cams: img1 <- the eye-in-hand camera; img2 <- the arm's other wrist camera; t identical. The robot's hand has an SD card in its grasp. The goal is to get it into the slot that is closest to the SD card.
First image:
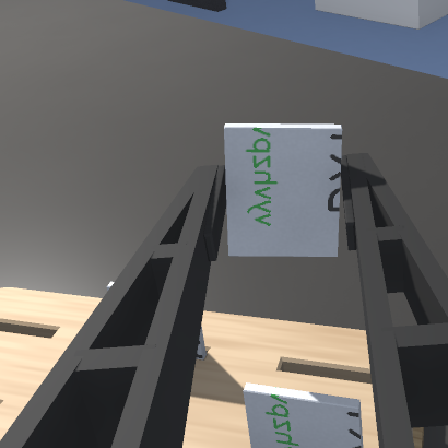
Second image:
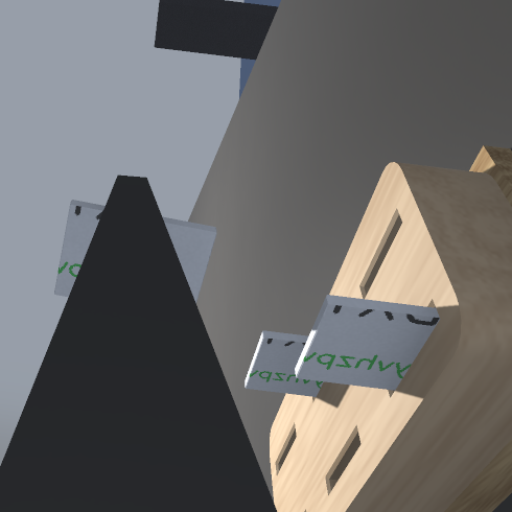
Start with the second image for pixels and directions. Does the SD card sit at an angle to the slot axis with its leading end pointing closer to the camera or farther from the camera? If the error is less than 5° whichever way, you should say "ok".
ok
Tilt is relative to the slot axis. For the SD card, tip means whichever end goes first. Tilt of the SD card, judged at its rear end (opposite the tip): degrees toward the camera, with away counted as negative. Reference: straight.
4°
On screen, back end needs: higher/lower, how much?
Lower, 4°
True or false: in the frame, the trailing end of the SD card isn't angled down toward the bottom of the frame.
True
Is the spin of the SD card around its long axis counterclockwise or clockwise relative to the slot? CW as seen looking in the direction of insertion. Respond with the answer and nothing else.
Counterclockwise
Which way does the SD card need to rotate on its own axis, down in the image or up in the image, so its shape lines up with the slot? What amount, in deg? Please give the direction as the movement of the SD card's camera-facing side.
Down, 13°
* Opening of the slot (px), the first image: (329, 370)
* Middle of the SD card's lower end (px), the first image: (283, 253)
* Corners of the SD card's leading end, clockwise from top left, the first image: (229, 250), (337, 251), (337, 257), (228, 256)
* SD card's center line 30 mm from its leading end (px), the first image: (283, 134)
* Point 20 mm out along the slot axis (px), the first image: (323, 305)
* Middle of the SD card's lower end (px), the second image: (203, 274)
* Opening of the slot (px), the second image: (379, 256)
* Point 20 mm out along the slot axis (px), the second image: (290, 245)
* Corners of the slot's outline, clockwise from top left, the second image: (396, 212), (400, 222), (363, 296), (360, 286)
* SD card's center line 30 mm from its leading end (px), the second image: (71, 249)
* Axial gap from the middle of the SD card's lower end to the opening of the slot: 39 mm
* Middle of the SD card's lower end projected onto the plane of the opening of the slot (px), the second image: (375, 295)
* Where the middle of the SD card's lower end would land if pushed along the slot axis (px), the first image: (297, 385)
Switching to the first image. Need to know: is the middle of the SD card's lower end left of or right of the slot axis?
Left
